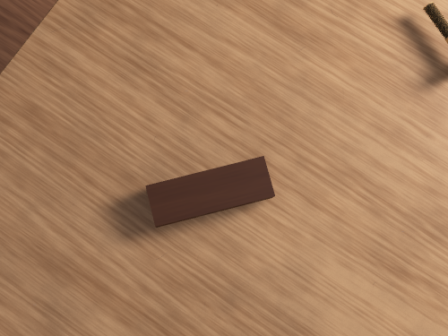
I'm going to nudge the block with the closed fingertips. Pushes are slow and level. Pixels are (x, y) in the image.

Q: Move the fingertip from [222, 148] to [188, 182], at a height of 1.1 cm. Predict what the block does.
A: It slides, and turns counterclockwise by about 10° (seen from above).
